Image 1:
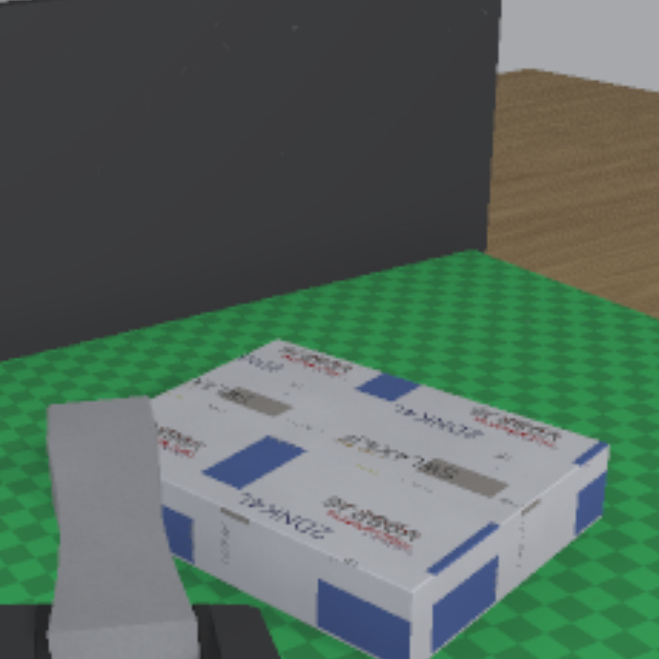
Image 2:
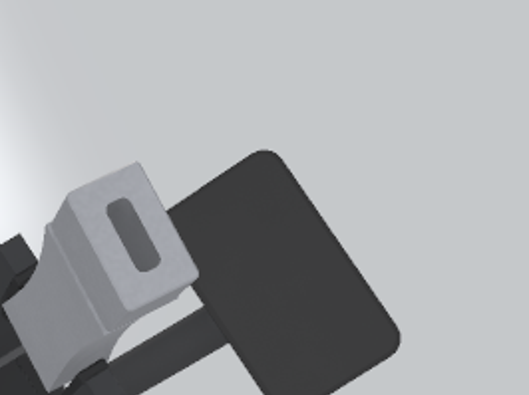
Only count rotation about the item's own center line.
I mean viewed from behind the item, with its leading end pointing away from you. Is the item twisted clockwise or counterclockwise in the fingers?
counterclockwise
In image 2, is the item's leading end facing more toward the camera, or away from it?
toward
